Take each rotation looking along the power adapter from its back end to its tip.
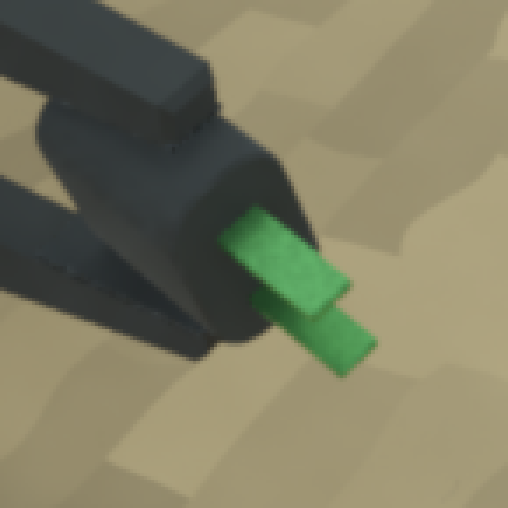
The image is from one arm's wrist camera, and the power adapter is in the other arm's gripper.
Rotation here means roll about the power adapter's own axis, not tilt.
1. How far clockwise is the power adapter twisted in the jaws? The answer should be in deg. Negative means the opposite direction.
16.1
